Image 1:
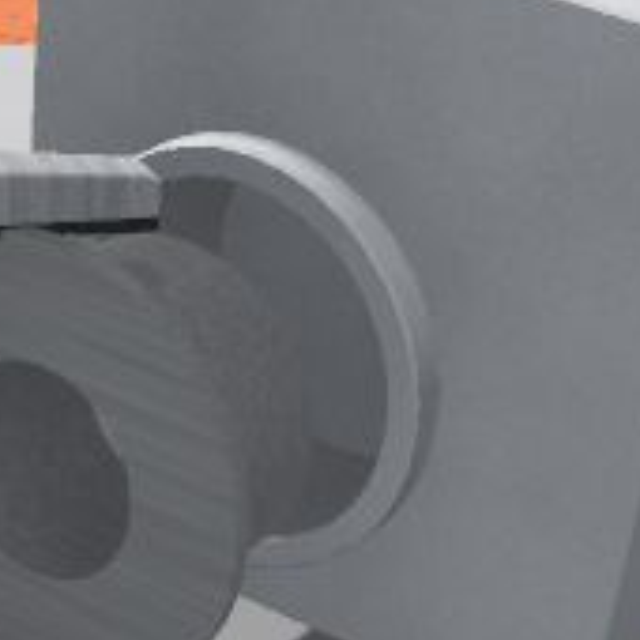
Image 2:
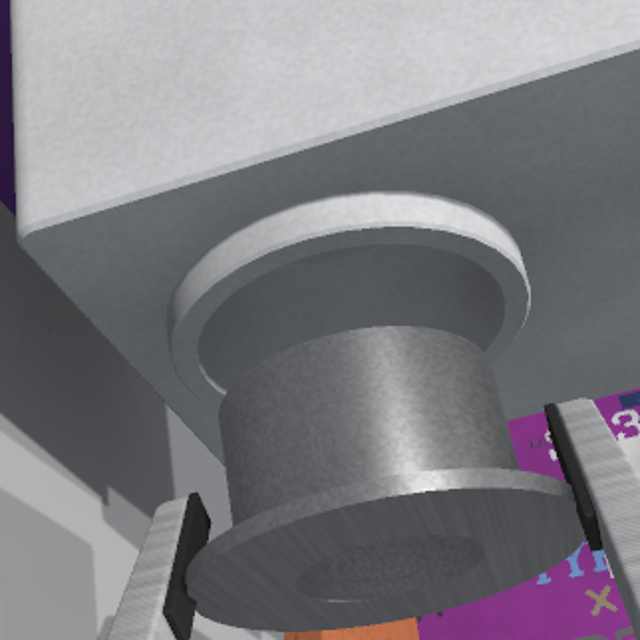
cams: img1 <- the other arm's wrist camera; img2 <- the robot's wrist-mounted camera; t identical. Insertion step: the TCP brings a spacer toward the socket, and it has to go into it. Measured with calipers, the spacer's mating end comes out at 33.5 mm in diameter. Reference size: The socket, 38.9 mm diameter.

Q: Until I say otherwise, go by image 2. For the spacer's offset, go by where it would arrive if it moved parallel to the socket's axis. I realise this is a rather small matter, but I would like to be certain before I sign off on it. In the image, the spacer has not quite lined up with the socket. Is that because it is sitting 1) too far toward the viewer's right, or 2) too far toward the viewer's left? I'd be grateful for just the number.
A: 2
